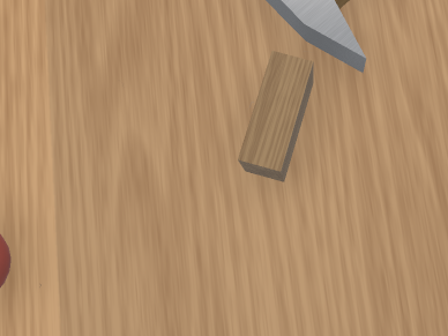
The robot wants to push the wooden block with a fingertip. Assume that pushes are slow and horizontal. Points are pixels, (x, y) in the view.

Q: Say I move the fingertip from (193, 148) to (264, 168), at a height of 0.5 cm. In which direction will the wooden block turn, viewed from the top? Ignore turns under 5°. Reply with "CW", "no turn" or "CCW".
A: CCW
